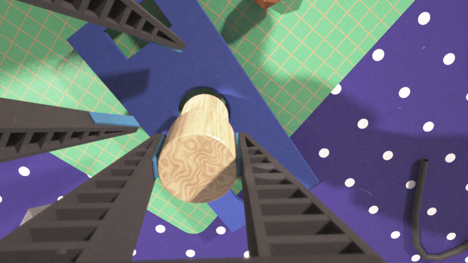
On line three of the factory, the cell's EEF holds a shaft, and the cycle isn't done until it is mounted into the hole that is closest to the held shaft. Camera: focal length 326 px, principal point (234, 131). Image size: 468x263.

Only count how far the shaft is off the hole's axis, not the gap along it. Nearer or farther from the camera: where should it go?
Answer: farther
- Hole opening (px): (202, 113)
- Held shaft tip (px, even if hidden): (205, 115)
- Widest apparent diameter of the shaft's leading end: 39 px
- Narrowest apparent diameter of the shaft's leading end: 36 px
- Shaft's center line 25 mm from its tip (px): (202, 131)
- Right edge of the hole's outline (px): (227, 117)
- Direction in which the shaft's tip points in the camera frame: [-0.04, -0.38, 0.93]
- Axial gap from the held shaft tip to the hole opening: 11.7 mm
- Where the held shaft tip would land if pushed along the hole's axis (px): (206, 109)
